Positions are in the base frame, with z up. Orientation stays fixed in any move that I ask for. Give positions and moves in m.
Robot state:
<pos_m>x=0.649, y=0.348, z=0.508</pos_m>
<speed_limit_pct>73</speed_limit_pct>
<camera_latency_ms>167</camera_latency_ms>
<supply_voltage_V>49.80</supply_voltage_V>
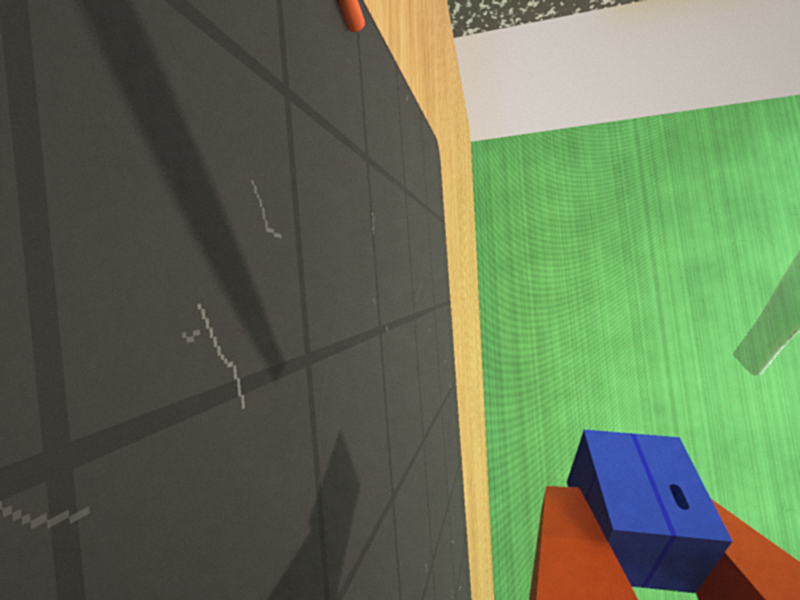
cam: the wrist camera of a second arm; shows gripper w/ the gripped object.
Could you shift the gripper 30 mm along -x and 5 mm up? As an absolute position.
x=0.619, y=0.348, z=0.513
